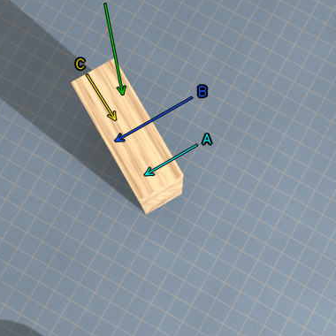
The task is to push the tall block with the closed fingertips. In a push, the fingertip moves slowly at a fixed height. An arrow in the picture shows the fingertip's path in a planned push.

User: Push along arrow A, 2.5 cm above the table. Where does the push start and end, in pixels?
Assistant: From [196, 145] to [145, 174]

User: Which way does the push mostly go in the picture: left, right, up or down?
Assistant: left

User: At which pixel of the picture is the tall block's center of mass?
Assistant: [131, 143]

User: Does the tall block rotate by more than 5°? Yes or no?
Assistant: Yes
